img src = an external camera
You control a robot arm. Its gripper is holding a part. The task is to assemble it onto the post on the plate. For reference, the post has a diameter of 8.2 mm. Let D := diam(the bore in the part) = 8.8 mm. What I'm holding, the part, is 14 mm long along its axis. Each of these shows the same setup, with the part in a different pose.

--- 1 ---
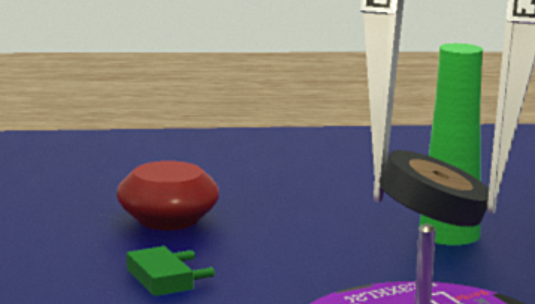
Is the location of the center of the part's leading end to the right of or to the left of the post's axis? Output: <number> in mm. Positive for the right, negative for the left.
+0.4
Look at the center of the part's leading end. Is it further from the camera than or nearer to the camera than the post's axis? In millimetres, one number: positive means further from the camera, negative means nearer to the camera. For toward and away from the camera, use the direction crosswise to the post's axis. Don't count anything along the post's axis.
+1.2
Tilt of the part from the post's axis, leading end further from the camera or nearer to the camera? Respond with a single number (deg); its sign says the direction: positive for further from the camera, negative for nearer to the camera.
-2.6
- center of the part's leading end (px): (429, 201)
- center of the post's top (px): (427, 225)

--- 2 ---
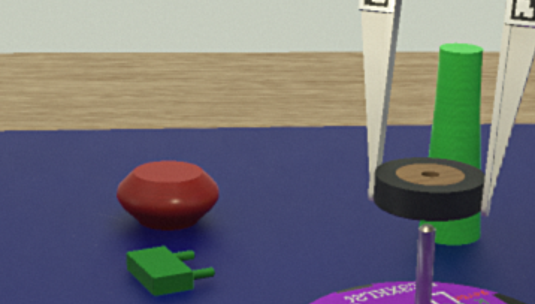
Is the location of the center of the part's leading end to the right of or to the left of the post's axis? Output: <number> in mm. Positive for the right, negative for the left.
0.0
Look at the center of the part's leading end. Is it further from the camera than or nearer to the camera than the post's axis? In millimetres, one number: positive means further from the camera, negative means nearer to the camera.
0.0
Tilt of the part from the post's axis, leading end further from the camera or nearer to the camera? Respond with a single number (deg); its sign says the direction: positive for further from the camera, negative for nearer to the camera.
0.0
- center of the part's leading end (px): (428, 203)
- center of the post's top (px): (427, 225)

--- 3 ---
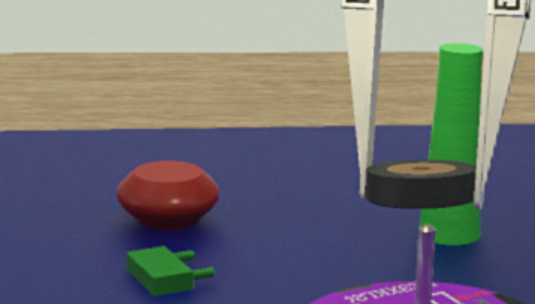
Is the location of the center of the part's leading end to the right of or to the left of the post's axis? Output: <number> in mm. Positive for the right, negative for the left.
-3.3
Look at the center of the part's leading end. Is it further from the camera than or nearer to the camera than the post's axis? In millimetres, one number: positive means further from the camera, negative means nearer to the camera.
-3.6
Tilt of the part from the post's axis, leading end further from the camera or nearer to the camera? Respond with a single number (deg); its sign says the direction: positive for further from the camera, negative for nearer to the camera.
-8.3
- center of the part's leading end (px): (422, 198)
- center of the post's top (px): (427, 225)

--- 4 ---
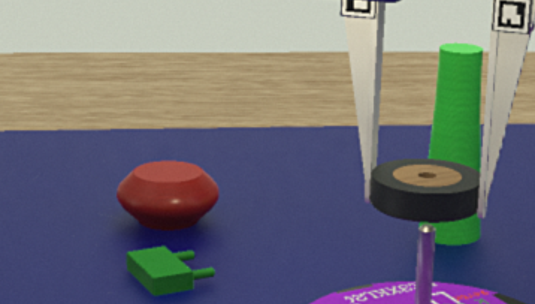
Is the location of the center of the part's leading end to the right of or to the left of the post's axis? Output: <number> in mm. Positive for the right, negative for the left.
-1.4
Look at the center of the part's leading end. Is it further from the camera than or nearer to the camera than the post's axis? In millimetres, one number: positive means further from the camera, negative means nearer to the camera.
+0.2
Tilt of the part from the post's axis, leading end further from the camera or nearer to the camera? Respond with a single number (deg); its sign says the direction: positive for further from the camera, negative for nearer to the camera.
0.0
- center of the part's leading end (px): (425, 204)
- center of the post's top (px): (427, 225)

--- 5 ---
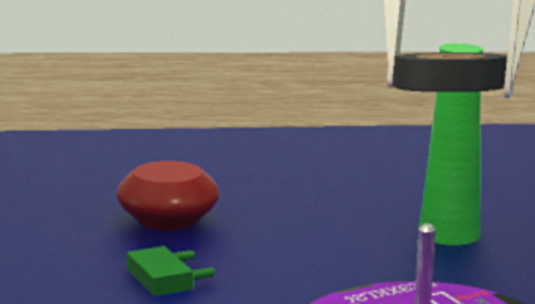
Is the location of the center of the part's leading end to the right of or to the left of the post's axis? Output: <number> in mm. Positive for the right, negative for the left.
+7.1
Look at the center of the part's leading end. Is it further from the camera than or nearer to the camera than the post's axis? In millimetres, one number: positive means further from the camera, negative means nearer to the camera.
+3.7
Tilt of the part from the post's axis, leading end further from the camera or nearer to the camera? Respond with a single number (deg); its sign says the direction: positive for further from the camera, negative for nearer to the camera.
-9.3
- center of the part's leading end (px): (450, 87)
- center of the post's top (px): (427, 225)

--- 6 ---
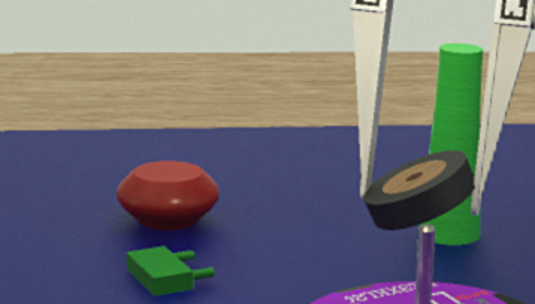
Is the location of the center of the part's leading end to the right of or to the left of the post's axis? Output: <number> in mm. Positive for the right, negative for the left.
-1.3
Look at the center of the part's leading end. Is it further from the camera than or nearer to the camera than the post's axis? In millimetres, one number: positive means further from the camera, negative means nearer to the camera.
+0.2
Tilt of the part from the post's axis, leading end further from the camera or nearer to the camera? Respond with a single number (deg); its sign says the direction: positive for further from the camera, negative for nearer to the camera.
+1.2
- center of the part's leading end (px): (425, 203)
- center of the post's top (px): (427, 225)

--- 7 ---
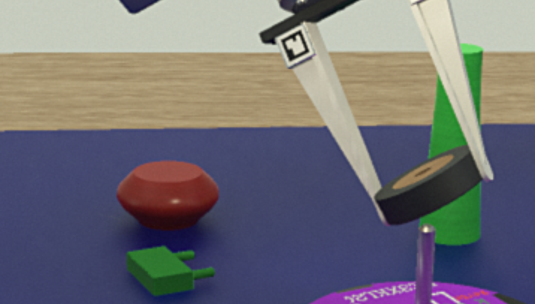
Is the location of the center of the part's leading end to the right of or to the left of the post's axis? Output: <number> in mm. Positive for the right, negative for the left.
+3.8
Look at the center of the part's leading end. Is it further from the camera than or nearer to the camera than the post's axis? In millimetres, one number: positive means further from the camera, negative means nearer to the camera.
-0.7
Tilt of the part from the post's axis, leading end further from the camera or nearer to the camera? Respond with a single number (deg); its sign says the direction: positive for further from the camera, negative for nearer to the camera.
-6.4
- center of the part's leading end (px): (437, 198)
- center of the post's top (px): (427, 225)

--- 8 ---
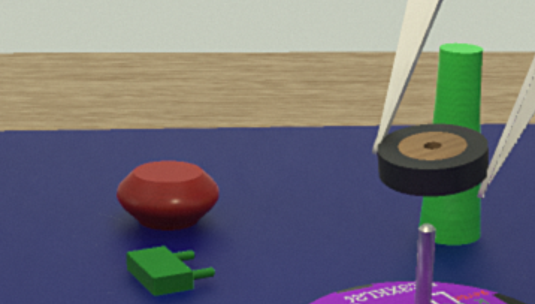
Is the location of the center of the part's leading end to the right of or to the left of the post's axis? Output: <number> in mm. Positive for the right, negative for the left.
+1.5
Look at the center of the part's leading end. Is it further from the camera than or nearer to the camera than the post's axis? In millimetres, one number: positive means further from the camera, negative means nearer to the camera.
+9.3
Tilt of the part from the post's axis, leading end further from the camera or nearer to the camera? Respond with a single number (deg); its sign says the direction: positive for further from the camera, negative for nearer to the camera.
+7.4
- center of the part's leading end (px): (433, 173)
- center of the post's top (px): (427, 225)
